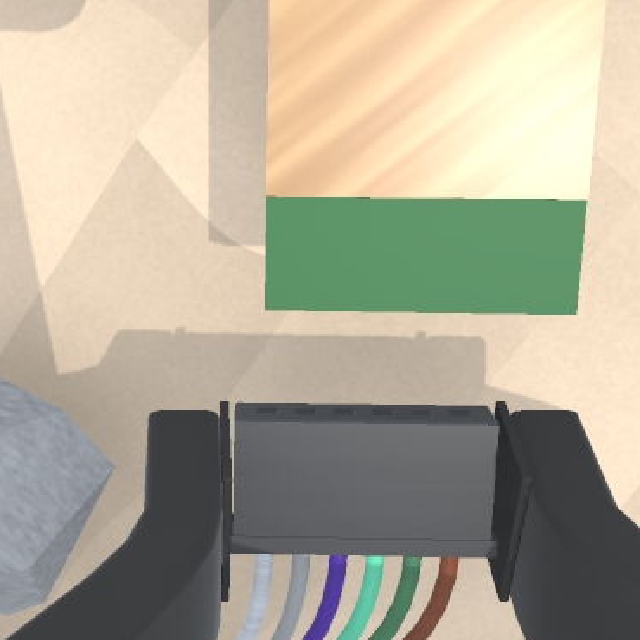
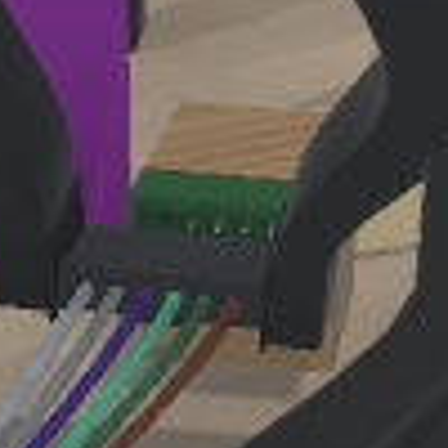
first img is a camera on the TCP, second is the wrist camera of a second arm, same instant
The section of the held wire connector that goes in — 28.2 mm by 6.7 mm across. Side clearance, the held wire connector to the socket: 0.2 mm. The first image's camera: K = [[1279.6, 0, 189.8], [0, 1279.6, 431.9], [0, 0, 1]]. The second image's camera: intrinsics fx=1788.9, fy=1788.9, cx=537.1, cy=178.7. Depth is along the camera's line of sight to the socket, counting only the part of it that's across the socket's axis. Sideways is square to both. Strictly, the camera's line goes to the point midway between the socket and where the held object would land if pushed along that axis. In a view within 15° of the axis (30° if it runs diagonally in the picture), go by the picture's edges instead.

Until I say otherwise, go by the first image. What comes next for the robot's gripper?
Shift the held wire connector 4.9 mm to the right and 2.3 mm further from the camera. Then push it straight in.

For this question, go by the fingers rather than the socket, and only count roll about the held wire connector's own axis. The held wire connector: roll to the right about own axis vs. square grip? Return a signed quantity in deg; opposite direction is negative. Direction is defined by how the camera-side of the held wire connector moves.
-3
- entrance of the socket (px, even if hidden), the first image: (414, 302)
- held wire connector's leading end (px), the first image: (363, 411)
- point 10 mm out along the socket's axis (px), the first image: (409, 392)
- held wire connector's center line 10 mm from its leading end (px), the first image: (360, 497)
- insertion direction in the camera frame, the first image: [0.00, -0.95, -0.30]
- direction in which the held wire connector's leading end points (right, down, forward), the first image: [0.00, -0.95, -0.30]
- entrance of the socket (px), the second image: (228, 234)
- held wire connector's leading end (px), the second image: (181, 252)
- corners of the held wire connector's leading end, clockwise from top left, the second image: (88, 222), (276, 241), (273, 281), (87, 262)
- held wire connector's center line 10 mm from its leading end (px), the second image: (168, 280)
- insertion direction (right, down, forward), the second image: [0.01, -0.37, 0.93]
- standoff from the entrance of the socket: 11.8 mm
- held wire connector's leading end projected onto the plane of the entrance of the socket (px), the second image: (196, 221)
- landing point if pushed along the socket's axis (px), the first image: (368, 305)
